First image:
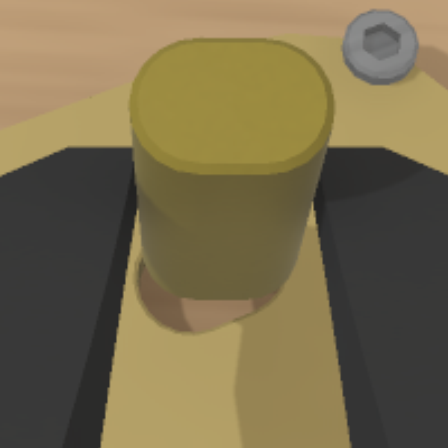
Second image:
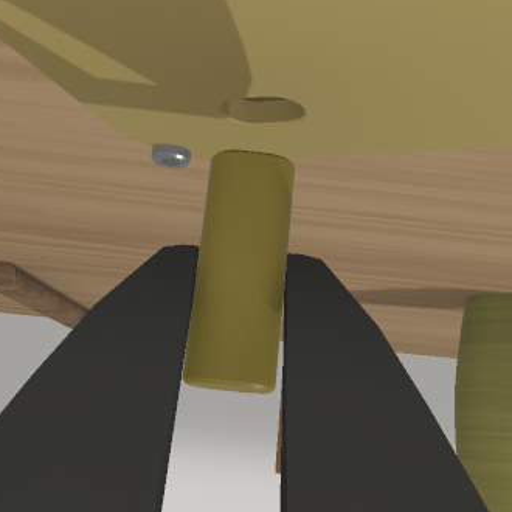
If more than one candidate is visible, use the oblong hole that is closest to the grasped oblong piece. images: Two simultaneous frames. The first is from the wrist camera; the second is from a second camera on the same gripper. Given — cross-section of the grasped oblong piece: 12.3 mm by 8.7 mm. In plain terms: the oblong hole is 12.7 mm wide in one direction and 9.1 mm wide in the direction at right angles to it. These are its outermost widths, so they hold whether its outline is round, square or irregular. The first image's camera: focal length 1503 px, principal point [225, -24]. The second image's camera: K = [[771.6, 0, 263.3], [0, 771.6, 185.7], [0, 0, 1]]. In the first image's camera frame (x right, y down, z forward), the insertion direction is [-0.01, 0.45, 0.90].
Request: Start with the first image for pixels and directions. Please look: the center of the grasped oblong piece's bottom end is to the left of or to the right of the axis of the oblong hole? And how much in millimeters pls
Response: 0.6 mm right
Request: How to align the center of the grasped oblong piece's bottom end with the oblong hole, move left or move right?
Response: left
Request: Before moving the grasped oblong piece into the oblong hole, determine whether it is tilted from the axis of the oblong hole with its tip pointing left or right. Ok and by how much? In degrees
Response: 1° left
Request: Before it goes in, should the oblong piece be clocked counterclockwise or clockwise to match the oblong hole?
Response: counterclockwise
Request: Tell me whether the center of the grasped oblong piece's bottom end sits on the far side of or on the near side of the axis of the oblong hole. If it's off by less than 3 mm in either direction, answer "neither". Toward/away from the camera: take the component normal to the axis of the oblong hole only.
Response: neither
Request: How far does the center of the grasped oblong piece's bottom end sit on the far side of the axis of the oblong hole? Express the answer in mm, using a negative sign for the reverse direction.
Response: -0.5
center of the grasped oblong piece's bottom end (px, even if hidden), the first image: [220, 246]
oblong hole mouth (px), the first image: [211, 268]
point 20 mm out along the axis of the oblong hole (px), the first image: [213, 192]
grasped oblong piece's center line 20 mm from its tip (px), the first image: [226, 166]
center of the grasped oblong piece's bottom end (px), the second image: [253, 161]
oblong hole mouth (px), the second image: [262, 112]
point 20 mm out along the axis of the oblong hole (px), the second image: [250, 241]
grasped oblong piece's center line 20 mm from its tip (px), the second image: [238, 296]
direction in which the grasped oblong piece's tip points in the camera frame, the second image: [0.10, -0.93, 0.35]
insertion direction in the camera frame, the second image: [0.08, -0.94, 0.33]
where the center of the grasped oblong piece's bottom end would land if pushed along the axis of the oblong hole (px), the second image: [258, 110]
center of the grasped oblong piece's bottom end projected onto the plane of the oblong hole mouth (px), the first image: [219, 274]
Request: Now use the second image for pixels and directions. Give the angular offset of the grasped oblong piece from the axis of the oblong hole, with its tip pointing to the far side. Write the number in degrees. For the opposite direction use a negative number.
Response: +1
